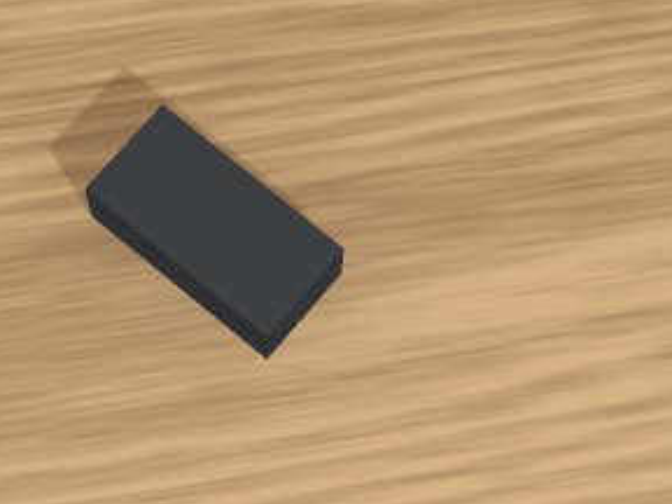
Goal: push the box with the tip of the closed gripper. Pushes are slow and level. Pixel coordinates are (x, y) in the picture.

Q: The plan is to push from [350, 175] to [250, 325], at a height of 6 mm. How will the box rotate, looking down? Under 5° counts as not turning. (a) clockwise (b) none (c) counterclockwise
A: a
